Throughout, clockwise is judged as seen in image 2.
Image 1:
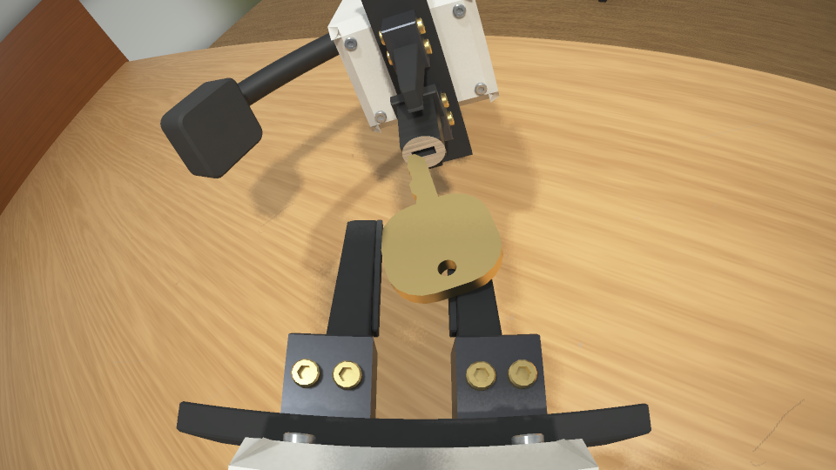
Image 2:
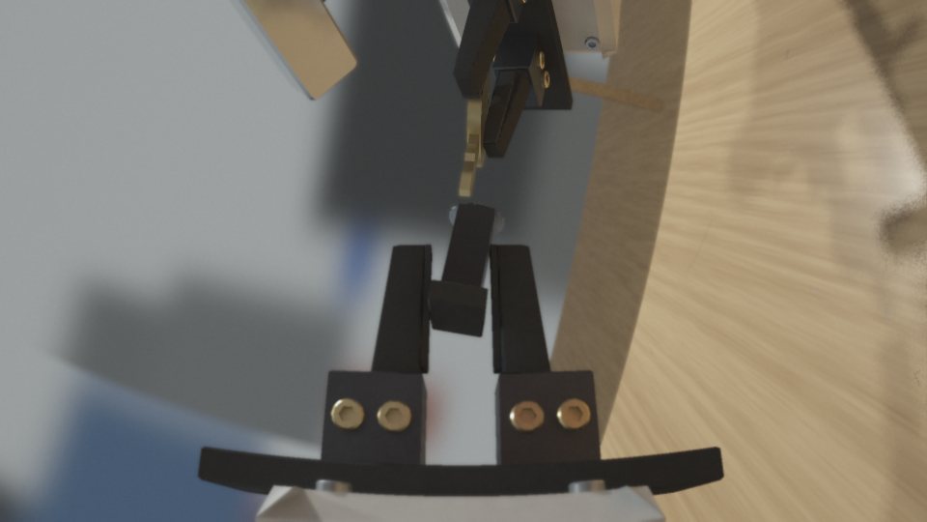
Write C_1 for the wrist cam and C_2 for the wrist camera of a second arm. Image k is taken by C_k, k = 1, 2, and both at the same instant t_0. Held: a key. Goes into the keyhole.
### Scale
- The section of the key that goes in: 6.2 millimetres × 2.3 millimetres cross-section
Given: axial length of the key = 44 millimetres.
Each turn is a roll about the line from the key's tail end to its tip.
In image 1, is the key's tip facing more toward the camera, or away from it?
away
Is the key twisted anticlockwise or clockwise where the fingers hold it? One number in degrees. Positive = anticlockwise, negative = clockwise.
-14.8
